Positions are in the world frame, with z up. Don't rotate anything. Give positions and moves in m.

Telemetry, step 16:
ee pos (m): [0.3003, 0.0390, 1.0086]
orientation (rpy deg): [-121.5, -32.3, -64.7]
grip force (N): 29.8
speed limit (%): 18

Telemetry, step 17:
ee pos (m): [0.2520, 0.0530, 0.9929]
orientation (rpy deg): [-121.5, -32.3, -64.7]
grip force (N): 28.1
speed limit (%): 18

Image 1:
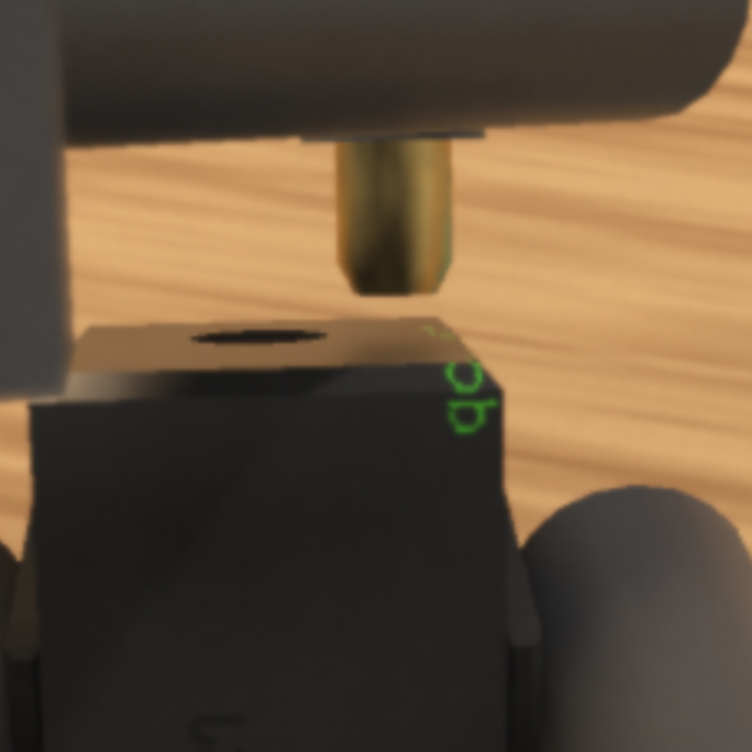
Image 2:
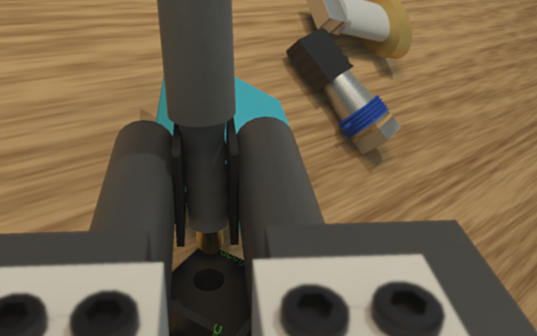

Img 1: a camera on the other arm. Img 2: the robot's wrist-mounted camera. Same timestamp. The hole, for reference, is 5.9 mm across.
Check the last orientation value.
[-121.5, -32.3, -64.7]
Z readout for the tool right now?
0.9929 m
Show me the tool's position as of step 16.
[0.3003, 0.0390, 1.0086]
